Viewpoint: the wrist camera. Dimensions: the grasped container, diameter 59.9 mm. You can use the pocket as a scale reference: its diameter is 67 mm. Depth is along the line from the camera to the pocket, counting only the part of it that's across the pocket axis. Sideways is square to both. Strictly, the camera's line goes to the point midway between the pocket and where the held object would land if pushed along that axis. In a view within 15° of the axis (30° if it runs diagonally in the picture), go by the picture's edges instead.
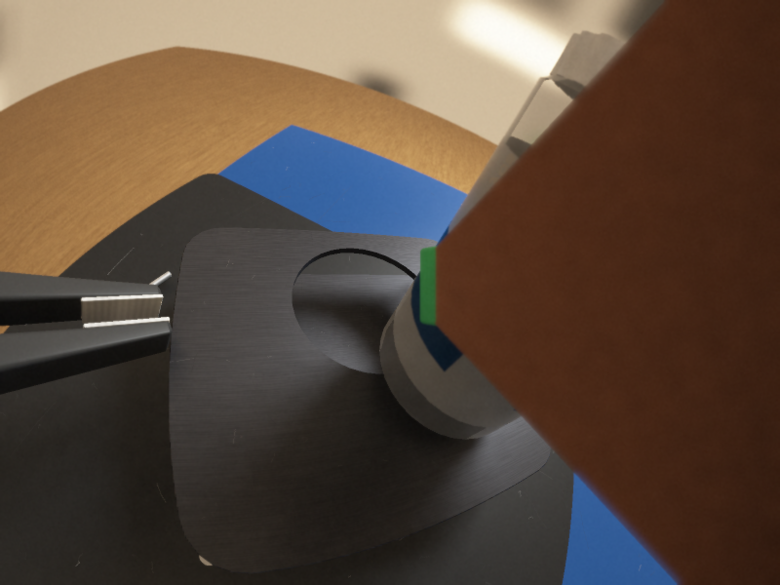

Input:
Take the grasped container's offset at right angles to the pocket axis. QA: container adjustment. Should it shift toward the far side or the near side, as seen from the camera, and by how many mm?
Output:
Far side, 9 mm
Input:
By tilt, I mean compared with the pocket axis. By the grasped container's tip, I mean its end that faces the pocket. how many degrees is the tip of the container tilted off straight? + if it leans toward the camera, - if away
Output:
+2°
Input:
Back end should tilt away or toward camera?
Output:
toward
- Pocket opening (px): (370, 302)
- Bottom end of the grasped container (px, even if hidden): (451, 366)
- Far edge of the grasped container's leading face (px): (471, 324)
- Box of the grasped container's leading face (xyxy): [383, 308, 507, 435]
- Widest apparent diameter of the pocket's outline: 155 px
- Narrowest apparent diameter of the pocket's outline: 117 px
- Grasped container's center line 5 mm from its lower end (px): (457, 360)
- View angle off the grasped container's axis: 44°
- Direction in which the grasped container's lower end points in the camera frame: [-0.38, 0.65, 0.66]
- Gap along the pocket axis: 8 mm
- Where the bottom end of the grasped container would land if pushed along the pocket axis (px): (441, 375)
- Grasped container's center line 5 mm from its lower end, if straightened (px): (457, 360)
